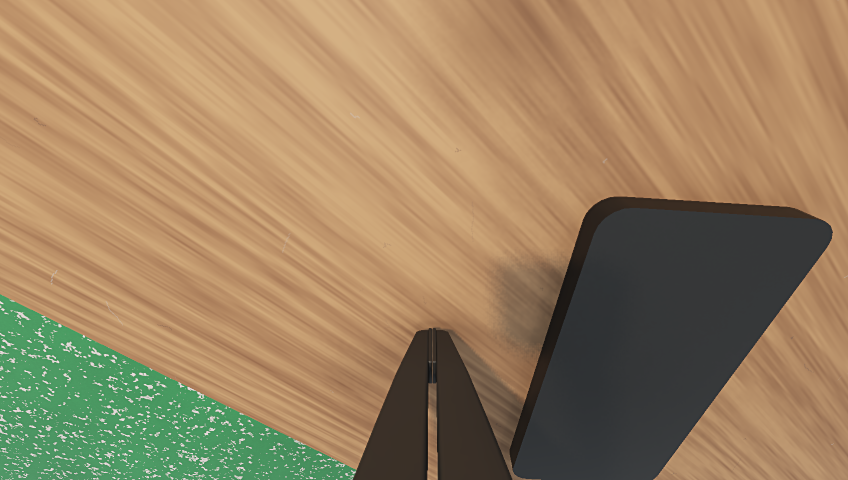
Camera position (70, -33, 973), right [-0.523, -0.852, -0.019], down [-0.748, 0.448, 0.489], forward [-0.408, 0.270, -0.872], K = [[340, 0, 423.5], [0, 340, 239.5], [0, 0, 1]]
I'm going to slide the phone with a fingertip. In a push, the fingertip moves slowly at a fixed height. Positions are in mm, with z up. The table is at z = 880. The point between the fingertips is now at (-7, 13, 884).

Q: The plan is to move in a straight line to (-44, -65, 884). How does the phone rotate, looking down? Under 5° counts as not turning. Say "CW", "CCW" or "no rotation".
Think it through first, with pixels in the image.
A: The push goes from (432, 338) to (687, 323).
In the image, it goes mostly right.
The center of mass is at (627, 374).
The push's line passes above the center of mass.
Pushing right, above the center of mass, turns it clockwise.
Answer: CW
